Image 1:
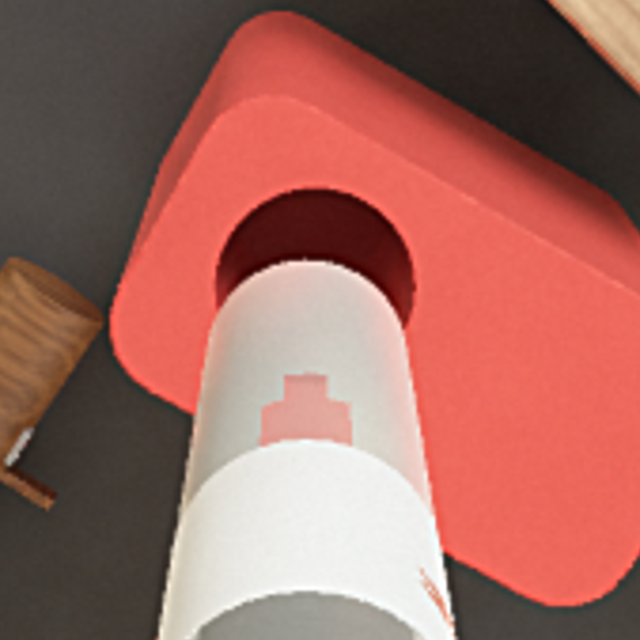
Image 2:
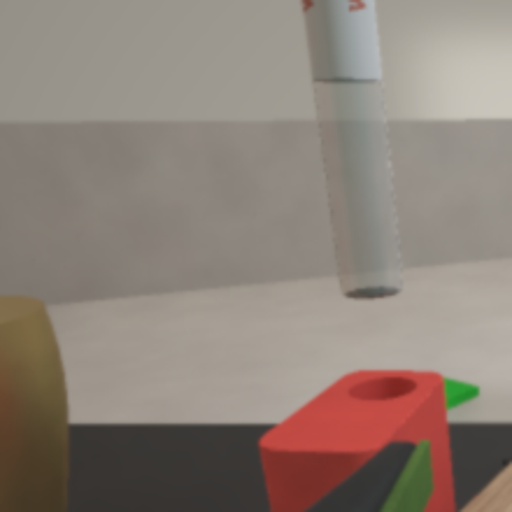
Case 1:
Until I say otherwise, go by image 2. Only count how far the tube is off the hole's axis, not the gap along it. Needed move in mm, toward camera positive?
1 mm
